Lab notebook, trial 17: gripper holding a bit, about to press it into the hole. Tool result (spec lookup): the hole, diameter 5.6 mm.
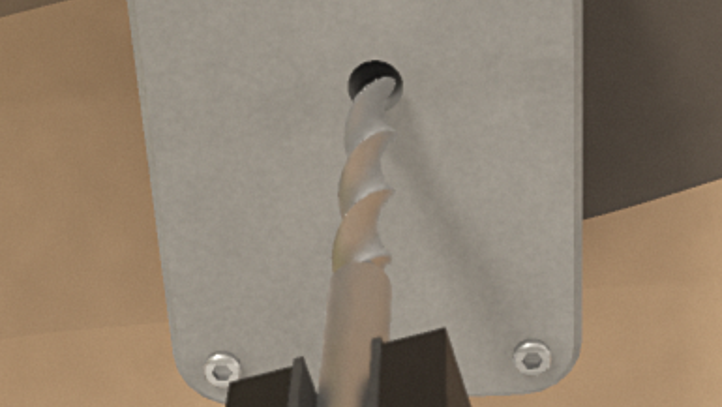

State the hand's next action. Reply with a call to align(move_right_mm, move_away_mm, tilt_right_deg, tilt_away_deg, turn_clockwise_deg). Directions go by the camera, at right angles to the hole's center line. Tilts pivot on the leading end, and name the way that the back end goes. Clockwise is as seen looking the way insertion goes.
align(0.1, -0.1, 0, 0, 0)
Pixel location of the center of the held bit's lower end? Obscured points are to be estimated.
(373, 94)
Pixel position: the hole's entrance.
(375, 86)
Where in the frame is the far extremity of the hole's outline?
(373, 113)
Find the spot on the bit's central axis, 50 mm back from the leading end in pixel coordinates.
(356, 336)
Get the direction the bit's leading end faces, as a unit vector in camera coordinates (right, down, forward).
[0.04, -0.55, 0.84]
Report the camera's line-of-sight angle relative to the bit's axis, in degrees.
22°
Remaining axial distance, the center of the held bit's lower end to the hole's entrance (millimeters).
2 mm
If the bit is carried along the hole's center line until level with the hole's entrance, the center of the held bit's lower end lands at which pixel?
(374, 87)
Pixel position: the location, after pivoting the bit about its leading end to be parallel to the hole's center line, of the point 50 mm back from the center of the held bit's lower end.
(356, 336)
